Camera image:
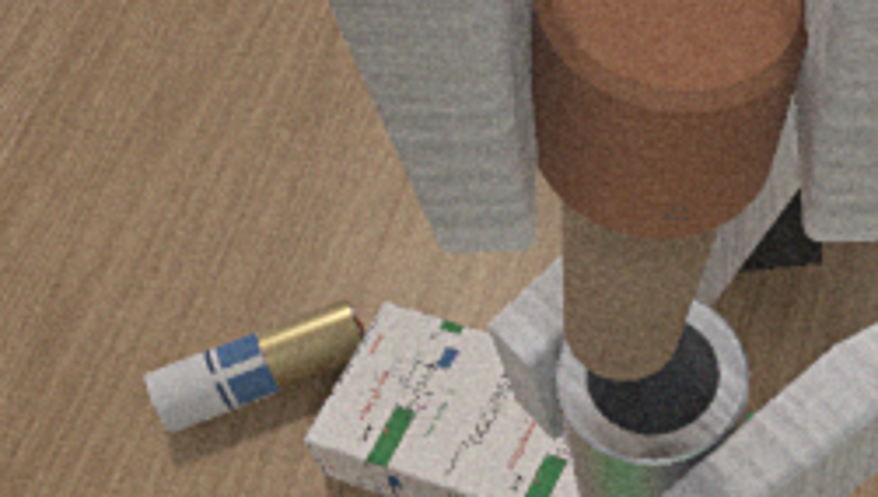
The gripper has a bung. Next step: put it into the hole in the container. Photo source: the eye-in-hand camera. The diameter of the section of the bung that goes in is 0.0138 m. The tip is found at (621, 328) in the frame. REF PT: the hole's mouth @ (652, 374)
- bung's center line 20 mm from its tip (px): (640, 211)
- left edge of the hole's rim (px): (585, 379)
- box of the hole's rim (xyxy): [585, 314, 719, 435]
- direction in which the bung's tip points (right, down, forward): [-0.13, 0.38, 0.92]
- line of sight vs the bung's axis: 30.0 degrees
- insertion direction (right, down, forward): [0.00, 0.36, 0.93]
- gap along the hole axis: 0.0104 m
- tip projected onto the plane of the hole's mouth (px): (626, 377)
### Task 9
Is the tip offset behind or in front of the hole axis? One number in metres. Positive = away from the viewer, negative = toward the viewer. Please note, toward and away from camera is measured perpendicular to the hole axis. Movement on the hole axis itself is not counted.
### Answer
-0.0001
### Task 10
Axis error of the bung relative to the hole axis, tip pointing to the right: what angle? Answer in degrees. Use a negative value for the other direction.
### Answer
-7.5
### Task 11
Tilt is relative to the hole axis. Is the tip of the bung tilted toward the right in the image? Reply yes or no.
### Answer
no
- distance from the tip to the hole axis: 0.0028 m
